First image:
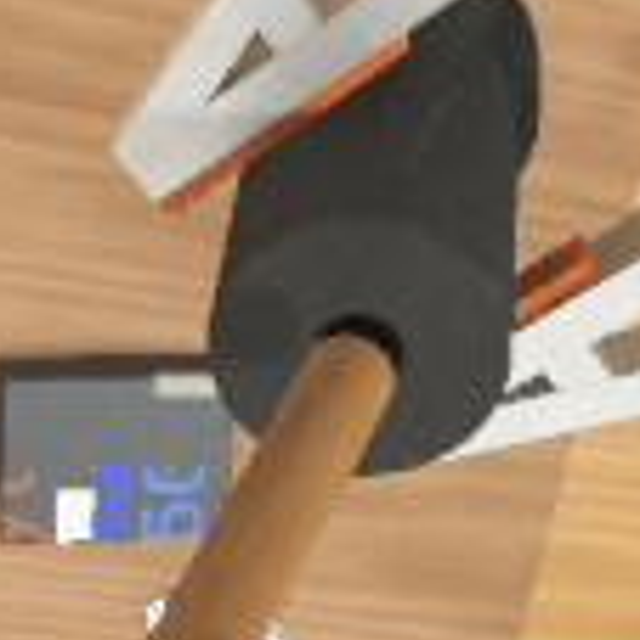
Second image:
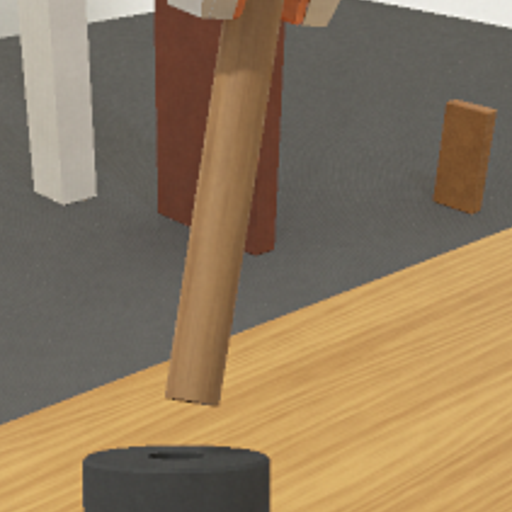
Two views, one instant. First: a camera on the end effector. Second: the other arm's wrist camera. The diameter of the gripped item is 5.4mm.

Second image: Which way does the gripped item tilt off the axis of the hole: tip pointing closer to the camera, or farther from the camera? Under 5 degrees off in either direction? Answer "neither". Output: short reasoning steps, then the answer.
If it were straight, the gripped item would be seen about 85° from end-on
It's seen about 92° from end-on
Its rear end leans 92 - 85 = 7° farther from the camera, so its tip points closer to the camera
Answer: closer
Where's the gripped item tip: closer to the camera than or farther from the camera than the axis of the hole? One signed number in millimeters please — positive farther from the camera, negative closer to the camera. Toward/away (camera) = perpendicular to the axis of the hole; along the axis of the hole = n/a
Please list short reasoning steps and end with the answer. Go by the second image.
The second image: tip at (191, 402), hole at (176, 455)
The first image: tip at (350, 376), hole at (358, 354)
Let g be the gap along the axis, d the offset away from the second image's camera, and s the offset to the right in the second image
s ≈ 1.5 mm
In the second image it looks 5.2 mm out along the axis: 0.99 g + 0.13 d = 5.2
In the first image it looks -0.3 mm across the axis (right is positive): -0.74 d - 0.68 s = -0.3
Solving: g = 5.4 mm, d = -1.0 mm
Answer: -1.0
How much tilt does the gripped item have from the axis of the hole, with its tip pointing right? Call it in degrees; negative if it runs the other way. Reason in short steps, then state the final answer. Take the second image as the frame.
Tip at (191, 402)
30 mm back along its center line: (241, 87)
If it were straight, that would be at (190, 73)
The difference has a component of 51.6 px right
At about 10.74 px/mm, that's 51.6 / 10.74 = 4.8 mm
Its rear end leans asin(4.8 / 30) = 9° that way, so its tip points left
Answer: -9
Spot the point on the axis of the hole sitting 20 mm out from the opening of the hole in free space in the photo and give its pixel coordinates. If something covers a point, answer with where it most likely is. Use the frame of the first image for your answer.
(336, 547)
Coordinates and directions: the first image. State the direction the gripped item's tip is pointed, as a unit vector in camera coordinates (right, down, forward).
[0.32, -0.56, 0.76]
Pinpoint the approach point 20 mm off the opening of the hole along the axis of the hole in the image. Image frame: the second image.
(175, 247)
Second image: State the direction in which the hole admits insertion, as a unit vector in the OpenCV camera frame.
[0.01, 0.98, 0.19]
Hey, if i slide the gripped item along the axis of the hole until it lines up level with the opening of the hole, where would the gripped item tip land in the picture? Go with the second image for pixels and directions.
(192, 457)
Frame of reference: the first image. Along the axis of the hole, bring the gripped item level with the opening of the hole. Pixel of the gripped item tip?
(355, 328)
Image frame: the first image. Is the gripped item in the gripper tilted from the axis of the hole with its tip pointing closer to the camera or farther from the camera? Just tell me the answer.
farther
